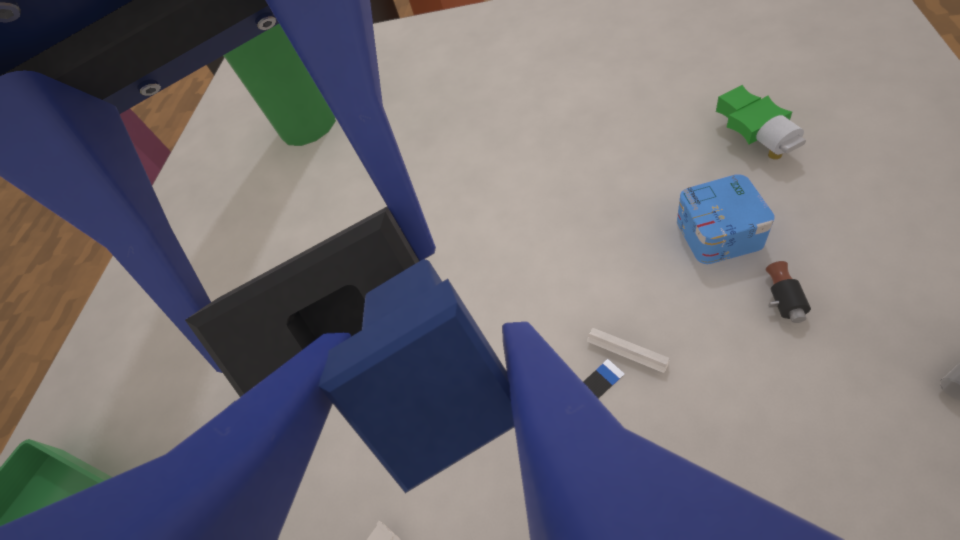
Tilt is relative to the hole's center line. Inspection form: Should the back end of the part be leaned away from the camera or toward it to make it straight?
The back end should be leaned 4° toward the camera.
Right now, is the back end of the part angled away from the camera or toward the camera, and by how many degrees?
Away from the camera, 4 degrees
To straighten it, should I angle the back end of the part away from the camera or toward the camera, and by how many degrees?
Toward the camera, 4 degrees
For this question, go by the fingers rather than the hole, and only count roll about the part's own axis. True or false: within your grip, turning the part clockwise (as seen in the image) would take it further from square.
False
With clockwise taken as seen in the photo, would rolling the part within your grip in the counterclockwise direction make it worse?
Yes
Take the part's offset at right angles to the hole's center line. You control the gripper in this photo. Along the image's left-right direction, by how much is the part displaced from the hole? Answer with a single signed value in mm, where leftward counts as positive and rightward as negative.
-12.6 mm
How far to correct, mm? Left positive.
12.6 mm
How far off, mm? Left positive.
-12.6 mm
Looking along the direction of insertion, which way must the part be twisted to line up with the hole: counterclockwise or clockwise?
clockwise
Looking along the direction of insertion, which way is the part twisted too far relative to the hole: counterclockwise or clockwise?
counterclockwise
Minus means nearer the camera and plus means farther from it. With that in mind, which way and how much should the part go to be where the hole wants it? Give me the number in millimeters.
+10.4 mm
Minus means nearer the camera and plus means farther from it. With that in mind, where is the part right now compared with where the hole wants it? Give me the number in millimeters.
-10.4 mm
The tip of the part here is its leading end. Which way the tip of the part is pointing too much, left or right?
It points too much to the left.
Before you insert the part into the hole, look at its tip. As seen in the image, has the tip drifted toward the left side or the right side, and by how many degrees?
The left side, 5 degrees
